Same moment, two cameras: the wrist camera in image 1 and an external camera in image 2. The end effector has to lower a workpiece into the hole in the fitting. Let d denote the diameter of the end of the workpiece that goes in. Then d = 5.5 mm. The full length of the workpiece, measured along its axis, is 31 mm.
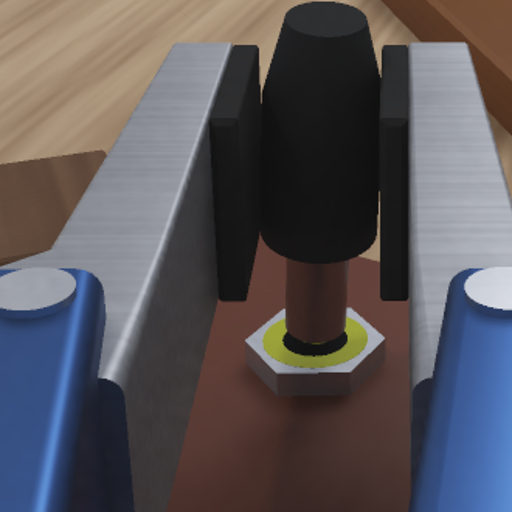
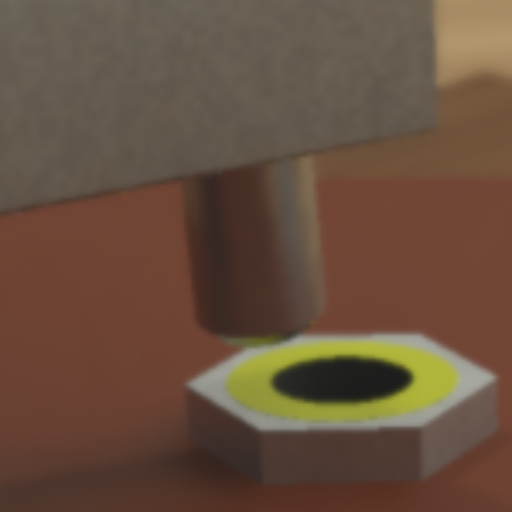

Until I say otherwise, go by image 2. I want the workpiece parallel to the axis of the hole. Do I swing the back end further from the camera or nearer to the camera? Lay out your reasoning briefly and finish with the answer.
If it were straight, the workpiece would be seen about 71° from end-on
It's seen about 65° from end-on
Its back end leans 71 - 65 = 6° nearer to the camera, so its tip points further from the camera
So: Further

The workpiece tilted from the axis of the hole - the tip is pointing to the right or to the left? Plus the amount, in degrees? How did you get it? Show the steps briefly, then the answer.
Tip at [262, 327]
10 mm back along its center line: [239, 109]
If it were straight, that would be at [258, 99]
The difference has a component of 19.4 px to the left
At about 24.47 px/mm, that's 19.4 / 24.47 = 0.8 mm
Its back end leans asin(0.8 / 10) = 5° that way, so its tip points to the right
So: 5° right

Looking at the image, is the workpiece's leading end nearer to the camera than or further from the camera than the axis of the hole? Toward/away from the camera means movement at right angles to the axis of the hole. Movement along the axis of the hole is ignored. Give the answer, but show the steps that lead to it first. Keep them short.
Image 2: tip at [262, 327], hole at [342, 380]
Image 1: tip at [315, 330], hole at [315, 339]
Let g be the gap along the axis, d the offset away from image 2's camera, and s the offset to the right in image 2
s ≈ -3.3 mm
In image 2 it looks 2.3 mm out along the axis: 0.94 g + 0.34 d = 2.3
In image 1 it looks 0.0 mm across the axis (right is positive): -0.85 d + 0.52 s = 0.0
Solving: g = 3.2 mm, d = -2.0 mm
So: Nearer

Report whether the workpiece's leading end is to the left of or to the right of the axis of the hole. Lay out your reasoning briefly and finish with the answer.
Tip at [262, 327], hole at [342, 380]
Gap along the axis ≈ 3.3 mm
Pushed straight in, it lands at [264, 399]
Its miss has a component of 78.4 px to the left
Scale that way ≈ 23.79 px/mm
Offset = 78.4 / 23.79 = 3.3 mm
So: Left
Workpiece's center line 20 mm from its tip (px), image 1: [321, 140]
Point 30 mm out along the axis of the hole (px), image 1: [307, 37]
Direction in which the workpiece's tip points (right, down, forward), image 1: [-0.06, 0.87, 0.48]
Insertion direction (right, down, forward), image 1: [0.00, 0.93, 0.38]
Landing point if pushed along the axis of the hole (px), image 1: [316, 361]

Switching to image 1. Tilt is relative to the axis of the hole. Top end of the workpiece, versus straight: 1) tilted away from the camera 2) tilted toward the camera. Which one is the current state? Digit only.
2
